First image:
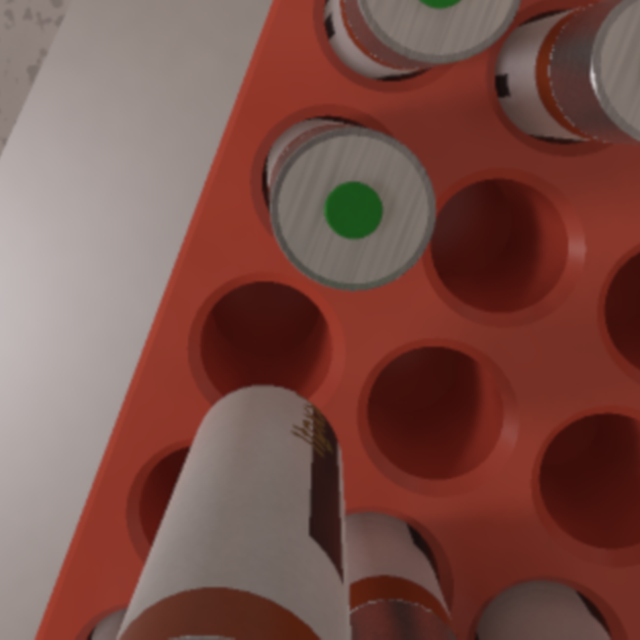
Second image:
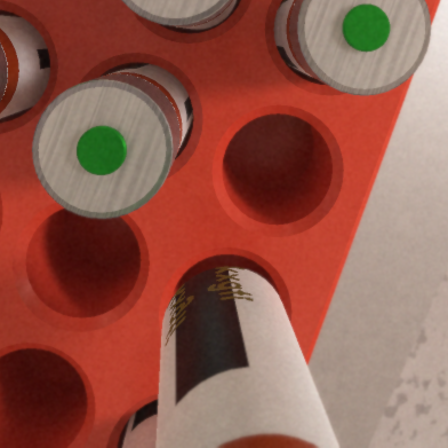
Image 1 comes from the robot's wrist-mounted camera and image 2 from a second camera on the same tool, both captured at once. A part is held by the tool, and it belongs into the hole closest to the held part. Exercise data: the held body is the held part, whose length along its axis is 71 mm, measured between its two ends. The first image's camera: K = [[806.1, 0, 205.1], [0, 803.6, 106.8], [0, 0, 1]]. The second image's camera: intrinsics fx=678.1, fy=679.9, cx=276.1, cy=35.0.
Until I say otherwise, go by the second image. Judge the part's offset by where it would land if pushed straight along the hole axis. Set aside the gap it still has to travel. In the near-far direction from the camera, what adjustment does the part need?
Move it farther from the camera.
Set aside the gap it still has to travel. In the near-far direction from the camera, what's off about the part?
It's too near the camera.
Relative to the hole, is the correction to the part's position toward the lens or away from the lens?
Away from the lens
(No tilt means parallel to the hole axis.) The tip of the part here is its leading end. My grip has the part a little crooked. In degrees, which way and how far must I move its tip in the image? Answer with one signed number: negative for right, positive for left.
-4°
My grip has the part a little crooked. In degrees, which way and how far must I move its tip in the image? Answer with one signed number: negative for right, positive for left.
-4°
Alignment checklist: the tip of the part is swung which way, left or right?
left
